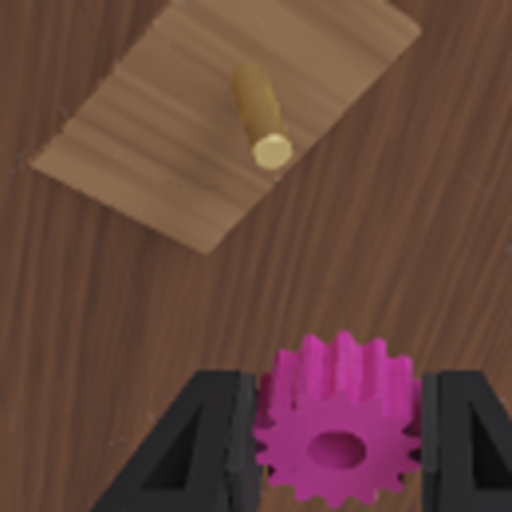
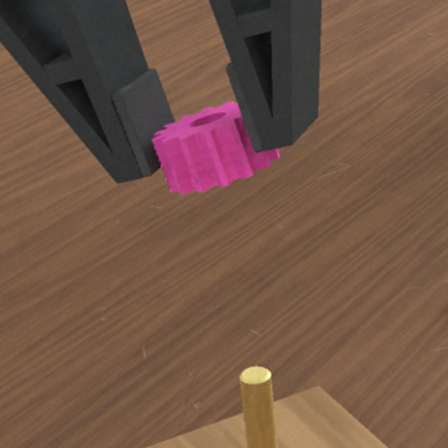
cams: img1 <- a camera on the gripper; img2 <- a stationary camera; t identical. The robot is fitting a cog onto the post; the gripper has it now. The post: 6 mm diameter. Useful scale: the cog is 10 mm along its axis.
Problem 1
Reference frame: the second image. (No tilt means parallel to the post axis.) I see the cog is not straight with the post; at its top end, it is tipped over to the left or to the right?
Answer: It is tipped to the left.
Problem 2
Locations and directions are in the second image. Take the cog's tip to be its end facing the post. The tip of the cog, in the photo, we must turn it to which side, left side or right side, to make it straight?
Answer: left
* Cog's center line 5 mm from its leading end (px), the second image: [215, 144]
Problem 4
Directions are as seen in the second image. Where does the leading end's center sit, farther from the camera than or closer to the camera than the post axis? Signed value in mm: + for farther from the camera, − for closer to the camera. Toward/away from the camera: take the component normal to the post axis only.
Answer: -3.4
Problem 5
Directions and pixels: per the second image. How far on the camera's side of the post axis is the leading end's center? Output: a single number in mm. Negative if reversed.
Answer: +3.4
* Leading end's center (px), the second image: [225, 171]
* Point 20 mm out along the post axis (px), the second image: [246, 283]
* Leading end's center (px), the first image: [341, 392]
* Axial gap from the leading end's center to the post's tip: 44.3 mm
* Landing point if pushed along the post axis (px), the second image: [247, 383]
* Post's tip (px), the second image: [255, 373]
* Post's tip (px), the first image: [273, 154]
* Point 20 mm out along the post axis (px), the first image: [301, 242]
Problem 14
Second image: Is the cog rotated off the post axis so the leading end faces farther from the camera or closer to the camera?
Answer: Closer
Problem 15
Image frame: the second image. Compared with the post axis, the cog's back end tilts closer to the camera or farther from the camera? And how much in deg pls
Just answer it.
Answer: Farther, 9°
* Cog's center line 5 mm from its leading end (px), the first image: [339, 422]
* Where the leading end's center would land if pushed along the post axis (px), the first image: [272, 175]
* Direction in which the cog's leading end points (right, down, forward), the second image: [0.27, 0.88, 0.39]
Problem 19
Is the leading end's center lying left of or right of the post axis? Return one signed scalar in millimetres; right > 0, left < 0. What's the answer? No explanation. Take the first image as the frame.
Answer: -1.0
